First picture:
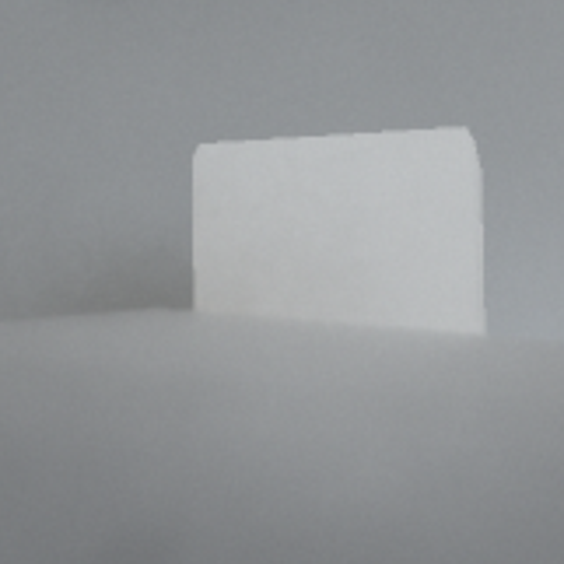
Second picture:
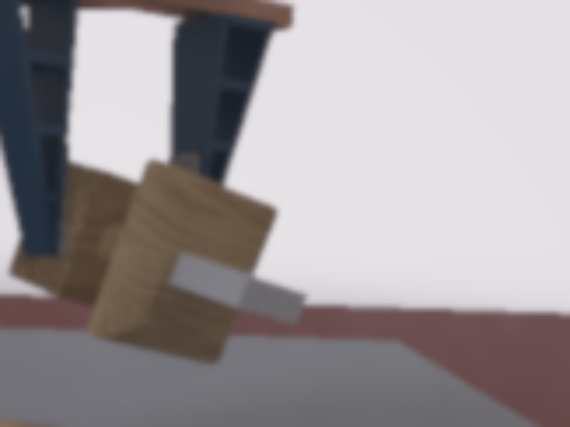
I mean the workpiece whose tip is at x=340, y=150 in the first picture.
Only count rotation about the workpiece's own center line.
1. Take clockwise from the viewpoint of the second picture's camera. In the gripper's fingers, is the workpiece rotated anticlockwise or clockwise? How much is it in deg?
Clockwise, 11°
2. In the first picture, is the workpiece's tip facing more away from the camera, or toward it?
Away
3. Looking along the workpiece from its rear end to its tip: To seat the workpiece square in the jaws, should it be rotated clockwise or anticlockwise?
Clockwise
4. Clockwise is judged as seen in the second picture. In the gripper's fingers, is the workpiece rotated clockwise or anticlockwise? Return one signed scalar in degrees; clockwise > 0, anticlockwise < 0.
11
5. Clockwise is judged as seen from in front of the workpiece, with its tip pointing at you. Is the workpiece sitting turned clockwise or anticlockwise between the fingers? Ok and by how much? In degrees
Clockwise, 11°
